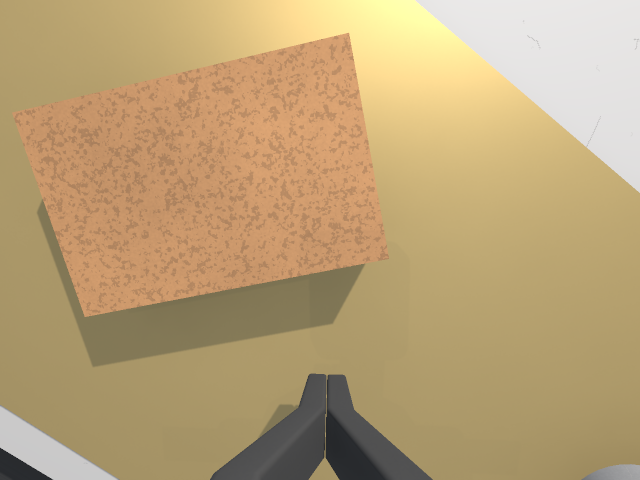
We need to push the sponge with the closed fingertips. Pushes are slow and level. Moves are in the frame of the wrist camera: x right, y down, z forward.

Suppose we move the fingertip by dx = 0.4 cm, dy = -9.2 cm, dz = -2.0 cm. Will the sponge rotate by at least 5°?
Yes.

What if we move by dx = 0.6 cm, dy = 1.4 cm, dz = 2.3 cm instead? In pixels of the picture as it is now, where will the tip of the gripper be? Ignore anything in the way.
(341, 409)

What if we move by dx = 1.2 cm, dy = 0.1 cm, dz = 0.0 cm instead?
(360, 401)

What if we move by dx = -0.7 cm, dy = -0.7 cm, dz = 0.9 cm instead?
(307, 367)
